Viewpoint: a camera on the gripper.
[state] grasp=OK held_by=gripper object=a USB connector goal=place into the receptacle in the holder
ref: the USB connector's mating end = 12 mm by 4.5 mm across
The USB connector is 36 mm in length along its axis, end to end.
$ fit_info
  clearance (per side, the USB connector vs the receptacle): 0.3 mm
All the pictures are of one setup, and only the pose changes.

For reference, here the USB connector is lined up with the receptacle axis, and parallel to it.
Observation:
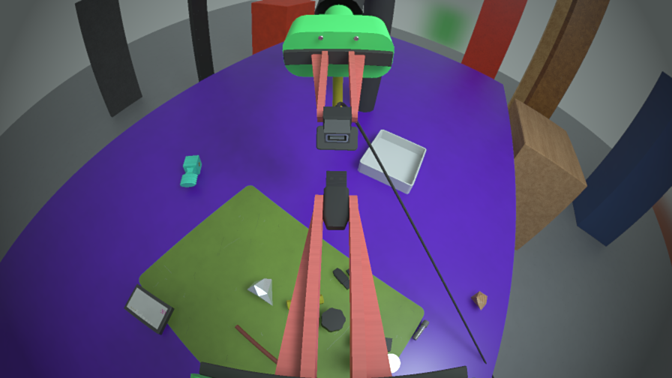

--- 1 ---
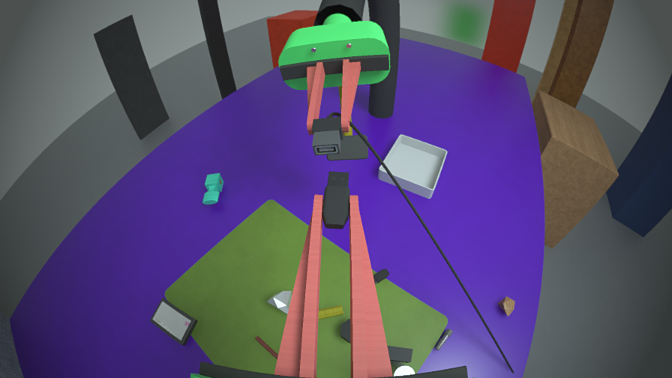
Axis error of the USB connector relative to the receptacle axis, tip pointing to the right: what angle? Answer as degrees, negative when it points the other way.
+2
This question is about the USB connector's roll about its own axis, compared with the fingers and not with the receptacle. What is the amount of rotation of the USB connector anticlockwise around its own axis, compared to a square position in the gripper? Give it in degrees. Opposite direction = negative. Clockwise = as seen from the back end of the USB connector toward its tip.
0
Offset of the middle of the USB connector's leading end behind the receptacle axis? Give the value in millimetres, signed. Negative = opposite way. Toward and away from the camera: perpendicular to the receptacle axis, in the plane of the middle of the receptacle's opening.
-2.4
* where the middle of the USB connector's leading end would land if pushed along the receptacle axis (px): [339, 148]

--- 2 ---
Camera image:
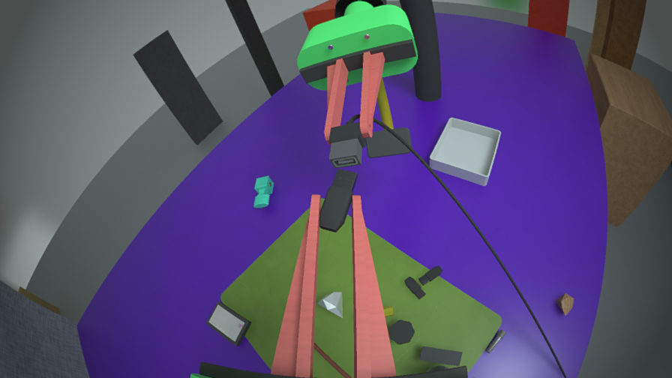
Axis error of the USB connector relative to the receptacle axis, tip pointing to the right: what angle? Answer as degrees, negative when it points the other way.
+12
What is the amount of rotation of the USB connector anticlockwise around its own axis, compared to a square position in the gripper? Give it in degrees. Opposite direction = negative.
+12
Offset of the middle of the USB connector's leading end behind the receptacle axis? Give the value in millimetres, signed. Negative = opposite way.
+0.1
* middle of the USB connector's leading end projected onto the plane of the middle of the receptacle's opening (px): [348, 162]

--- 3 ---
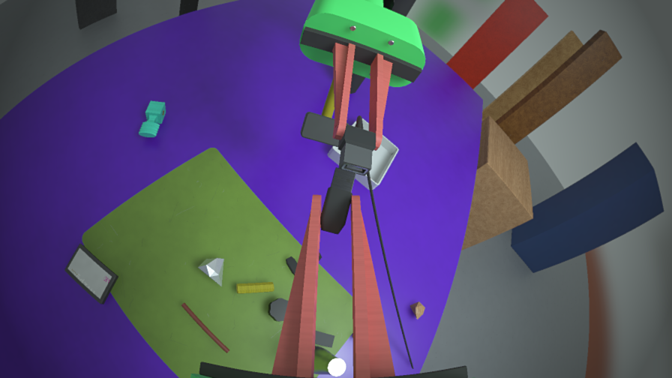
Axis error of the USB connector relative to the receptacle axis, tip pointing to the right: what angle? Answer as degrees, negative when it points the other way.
+8
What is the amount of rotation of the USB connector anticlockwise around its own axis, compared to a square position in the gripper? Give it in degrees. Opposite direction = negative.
-7
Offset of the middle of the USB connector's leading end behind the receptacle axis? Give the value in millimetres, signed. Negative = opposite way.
-1.8
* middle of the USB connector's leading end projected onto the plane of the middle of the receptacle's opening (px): [345, 166]

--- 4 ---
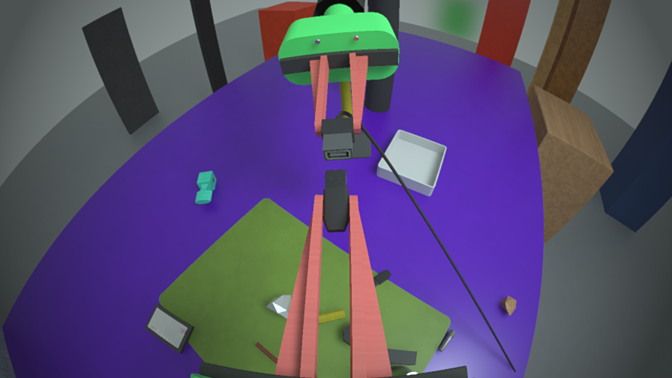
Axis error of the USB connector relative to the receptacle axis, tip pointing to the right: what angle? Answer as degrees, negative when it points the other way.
-1
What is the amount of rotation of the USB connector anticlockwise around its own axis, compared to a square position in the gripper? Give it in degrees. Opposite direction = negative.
+6
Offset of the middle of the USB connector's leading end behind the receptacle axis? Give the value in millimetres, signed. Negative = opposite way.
+5.1
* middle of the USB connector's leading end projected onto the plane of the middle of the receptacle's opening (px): [336, 160]

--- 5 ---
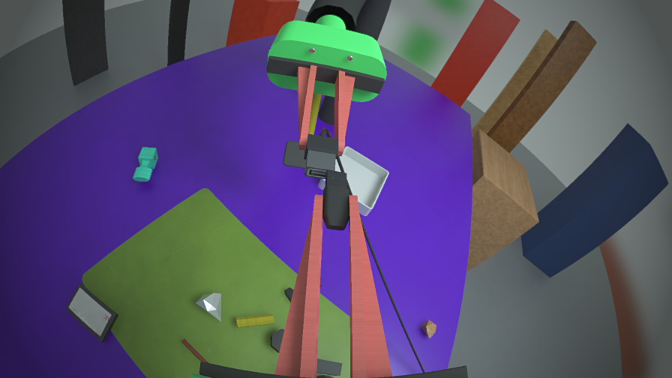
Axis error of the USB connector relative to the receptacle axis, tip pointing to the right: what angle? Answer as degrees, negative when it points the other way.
0
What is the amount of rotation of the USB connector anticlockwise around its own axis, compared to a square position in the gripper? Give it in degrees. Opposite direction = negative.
-16
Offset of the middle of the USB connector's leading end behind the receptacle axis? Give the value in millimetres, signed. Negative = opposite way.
-1.2
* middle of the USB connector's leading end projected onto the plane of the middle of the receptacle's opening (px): [336, 172]
